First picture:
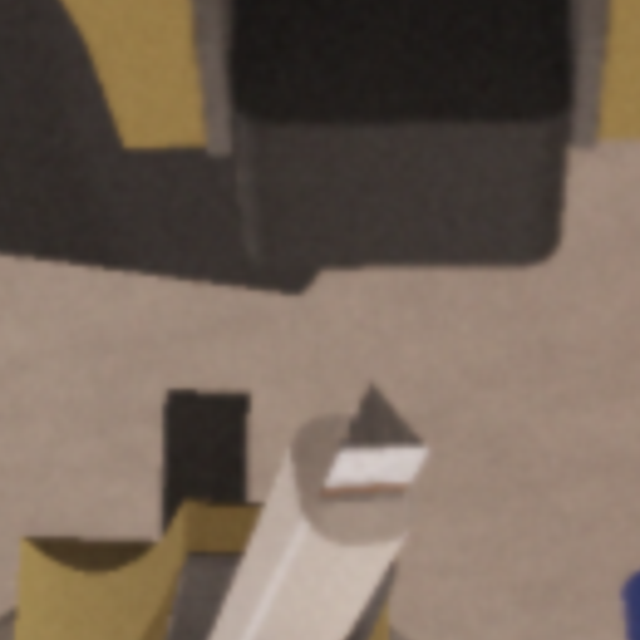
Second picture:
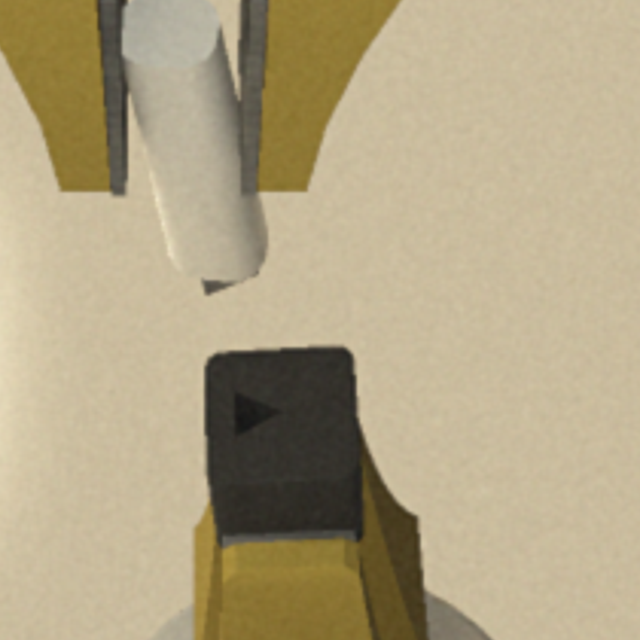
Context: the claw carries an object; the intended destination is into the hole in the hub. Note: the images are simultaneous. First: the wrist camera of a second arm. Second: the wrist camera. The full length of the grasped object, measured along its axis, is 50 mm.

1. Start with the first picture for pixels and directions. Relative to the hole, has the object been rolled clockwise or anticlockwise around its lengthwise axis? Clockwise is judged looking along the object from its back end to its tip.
Clockwise
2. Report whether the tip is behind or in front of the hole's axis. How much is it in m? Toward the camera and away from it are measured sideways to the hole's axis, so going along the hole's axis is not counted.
In front, 0.0006 m
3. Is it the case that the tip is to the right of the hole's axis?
No
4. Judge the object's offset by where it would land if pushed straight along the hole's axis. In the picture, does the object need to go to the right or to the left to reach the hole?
It needs to go to the right.
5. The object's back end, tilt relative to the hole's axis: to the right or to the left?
Left
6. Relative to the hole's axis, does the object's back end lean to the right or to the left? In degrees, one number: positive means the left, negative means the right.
14
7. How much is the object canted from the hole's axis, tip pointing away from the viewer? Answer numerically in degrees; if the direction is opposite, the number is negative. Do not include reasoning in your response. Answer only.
1
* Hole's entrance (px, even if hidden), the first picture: [403, 190]
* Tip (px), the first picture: [380, 426]
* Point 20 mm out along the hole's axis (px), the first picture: [405, 351]
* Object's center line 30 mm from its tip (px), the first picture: [285, 614]
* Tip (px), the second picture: [226, 272]
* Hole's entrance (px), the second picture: [250, 413]
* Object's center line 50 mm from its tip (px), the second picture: [168, 32]
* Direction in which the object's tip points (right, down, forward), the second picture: [0.09, 0.44, 0.89]
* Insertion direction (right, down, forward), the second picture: [0.07, 0.65, 0.76]
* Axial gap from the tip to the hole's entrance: 0.0294 m
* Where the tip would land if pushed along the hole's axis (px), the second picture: [245, 425]
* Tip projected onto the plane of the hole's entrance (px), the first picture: [374, 199]
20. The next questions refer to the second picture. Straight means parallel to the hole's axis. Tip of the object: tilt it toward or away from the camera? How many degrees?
Toward, 14°
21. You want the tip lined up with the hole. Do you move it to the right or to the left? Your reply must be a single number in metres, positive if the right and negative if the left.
0.0007
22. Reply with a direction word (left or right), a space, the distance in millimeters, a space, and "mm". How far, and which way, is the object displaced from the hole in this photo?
left 0.7 mm
